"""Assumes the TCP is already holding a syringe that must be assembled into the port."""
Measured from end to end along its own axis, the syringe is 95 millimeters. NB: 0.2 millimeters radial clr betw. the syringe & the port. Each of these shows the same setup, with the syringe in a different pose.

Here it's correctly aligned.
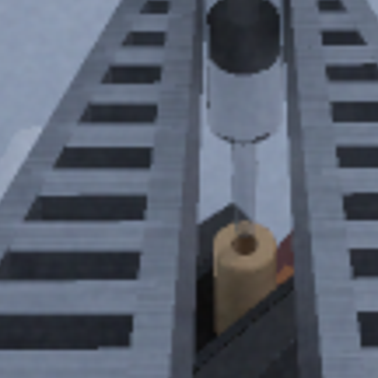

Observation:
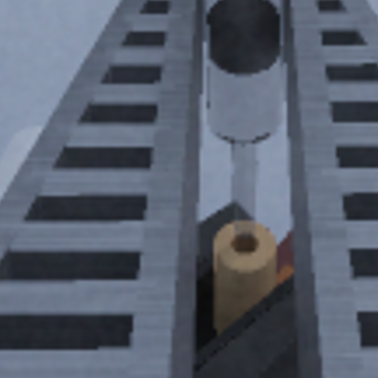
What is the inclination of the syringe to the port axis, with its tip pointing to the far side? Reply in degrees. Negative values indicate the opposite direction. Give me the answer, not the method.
0
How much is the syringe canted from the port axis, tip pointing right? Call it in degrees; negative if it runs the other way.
0

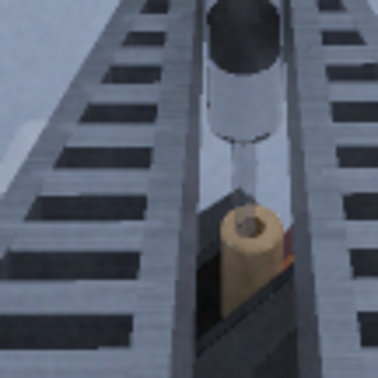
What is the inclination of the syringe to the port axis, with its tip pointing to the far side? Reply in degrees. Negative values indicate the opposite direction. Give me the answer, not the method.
0
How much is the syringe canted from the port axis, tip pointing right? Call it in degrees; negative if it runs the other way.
0
